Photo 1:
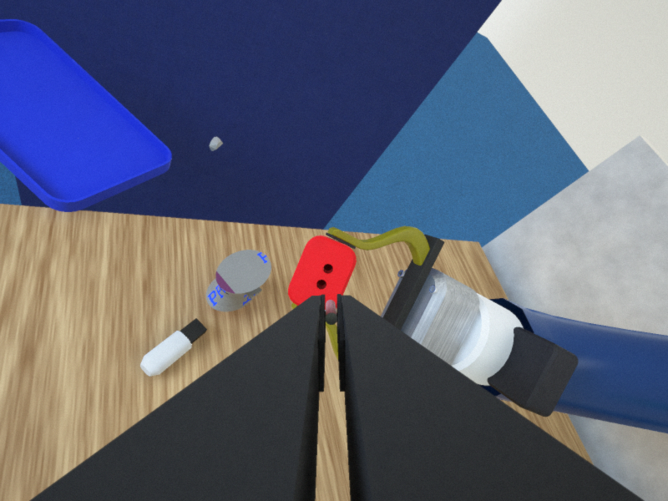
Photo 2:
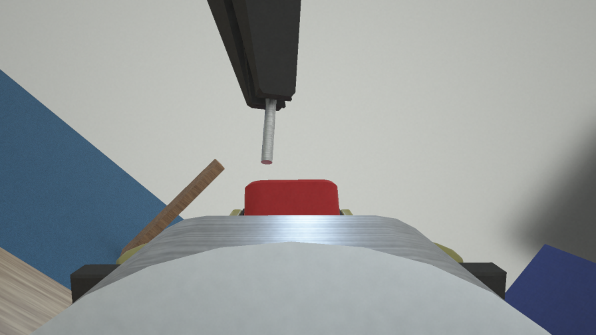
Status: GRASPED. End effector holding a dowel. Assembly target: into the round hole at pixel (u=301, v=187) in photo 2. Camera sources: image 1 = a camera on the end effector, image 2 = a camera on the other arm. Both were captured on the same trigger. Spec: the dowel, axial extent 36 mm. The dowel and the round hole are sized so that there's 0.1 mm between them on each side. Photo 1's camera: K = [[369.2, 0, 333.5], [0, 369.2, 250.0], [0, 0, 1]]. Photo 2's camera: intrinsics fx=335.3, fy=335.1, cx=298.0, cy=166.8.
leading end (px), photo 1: (330, 304)
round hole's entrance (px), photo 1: (328, 268)
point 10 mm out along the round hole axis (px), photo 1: (328, 271)
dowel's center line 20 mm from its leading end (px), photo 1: (330, 311)
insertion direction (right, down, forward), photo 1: [-0.01, -0.07, 1.00]
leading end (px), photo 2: (266, 162)
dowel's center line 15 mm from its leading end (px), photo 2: (269, 127)
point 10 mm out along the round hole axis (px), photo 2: (300, 163)
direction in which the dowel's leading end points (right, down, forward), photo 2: [-0.03, 0.92, -0.39]
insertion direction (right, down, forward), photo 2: [0.04, 0.93, -0.36]
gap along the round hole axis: 8.0 mm
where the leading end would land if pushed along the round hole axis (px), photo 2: (266, 182)
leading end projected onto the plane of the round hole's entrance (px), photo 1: (330, 300)
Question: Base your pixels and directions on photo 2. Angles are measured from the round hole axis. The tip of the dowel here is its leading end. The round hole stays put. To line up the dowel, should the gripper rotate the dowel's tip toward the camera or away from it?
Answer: Rotate the tip 2° away from the camera.
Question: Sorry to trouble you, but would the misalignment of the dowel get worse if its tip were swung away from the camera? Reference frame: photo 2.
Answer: No
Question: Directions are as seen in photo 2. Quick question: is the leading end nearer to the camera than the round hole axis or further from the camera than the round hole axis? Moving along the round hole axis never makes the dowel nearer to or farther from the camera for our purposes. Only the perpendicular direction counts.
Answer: nearer
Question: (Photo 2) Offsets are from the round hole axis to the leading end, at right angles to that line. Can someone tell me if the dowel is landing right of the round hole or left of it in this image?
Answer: It's landing left of it.
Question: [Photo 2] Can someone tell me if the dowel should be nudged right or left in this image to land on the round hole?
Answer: It should be nudged right.
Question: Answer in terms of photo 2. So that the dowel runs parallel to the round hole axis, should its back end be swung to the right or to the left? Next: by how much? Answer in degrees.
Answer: 4° left
